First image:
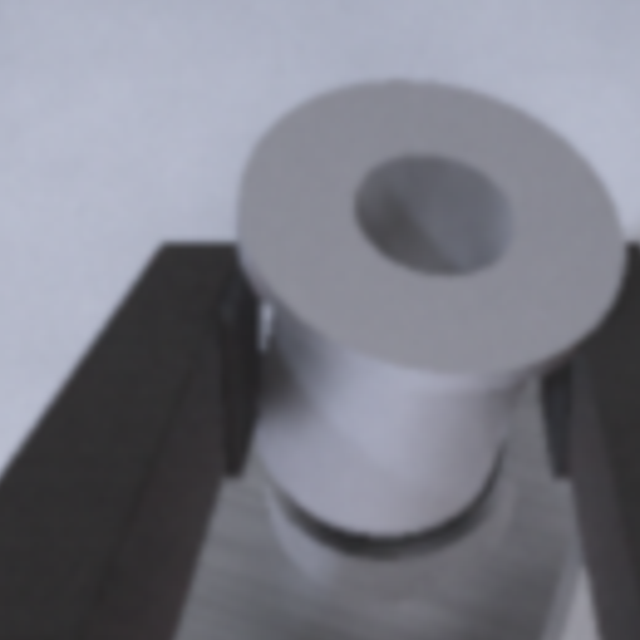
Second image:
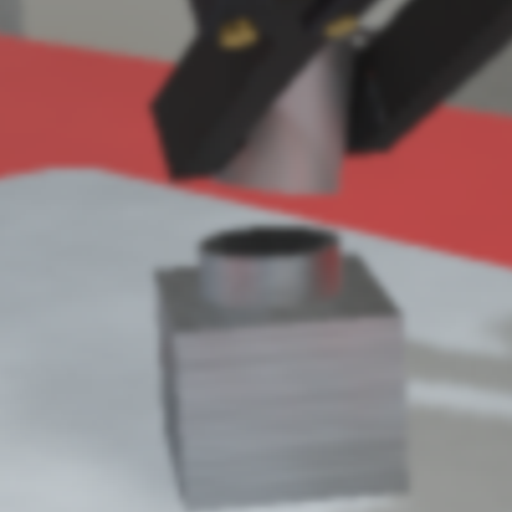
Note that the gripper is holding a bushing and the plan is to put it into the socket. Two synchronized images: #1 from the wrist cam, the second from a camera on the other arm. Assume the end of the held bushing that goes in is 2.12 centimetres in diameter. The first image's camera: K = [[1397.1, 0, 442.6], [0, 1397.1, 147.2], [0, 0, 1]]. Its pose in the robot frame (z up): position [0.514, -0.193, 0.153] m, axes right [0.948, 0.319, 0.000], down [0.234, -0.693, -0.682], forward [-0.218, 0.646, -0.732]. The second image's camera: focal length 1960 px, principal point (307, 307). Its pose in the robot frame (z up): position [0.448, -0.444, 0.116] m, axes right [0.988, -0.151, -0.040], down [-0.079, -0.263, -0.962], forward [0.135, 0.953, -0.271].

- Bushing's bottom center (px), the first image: (377, 423)
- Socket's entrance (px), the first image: (389, 441)
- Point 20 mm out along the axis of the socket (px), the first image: (382, 315)
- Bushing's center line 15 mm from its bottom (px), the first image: (406, 316)
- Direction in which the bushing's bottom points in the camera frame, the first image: [-0.19, 0.70, 0.69]
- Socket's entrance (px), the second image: (269, 241)
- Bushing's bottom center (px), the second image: (274, 186)
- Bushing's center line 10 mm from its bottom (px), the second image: (281, 125)
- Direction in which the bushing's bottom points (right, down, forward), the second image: [-0.11, 0.98, 0.15]
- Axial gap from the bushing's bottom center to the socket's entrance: 10.3 mm
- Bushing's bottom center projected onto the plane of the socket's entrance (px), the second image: (277, 247)
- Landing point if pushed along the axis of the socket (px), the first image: (380, 483)
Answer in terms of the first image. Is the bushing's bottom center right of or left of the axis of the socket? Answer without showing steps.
Left
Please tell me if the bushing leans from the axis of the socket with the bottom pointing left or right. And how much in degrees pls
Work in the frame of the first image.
11° left
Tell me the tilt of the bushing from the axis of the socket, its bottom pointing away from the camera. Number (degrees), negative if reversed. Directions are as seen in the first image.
-1
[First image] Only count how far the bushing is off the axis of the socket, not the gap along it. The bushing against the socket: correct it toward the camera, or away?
away
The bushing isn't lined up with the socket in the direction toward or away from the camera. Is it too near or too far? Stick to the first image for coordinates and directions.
Too near
